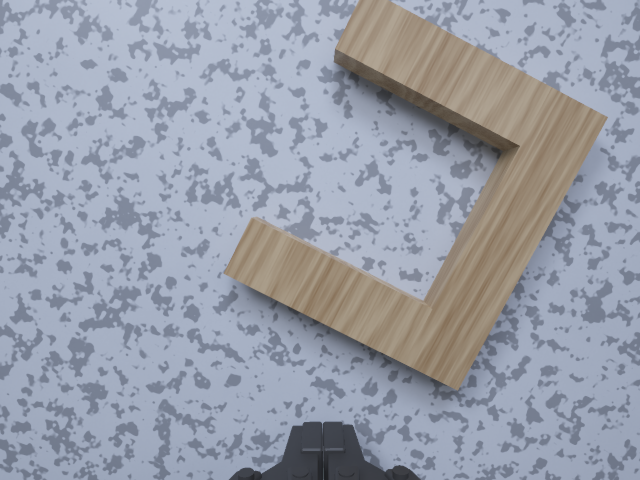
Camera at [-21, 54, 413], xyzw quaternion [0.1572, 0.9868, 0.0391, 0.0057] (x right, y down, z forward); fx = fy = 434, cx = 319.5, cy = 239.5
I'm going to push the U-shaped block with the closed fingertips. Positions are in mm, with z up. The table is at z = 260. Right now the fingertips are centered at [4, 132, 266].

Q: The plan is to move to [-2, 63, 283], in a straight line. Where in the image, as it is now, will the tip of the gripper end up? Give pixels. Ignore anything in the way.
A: [270, 252]

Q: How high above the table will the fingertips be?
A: 23 mm

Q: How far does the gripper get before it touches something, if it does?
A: All the way

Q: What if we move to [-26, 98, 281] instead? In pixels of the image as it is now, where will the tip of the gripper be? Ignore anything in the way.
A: [380, 335]
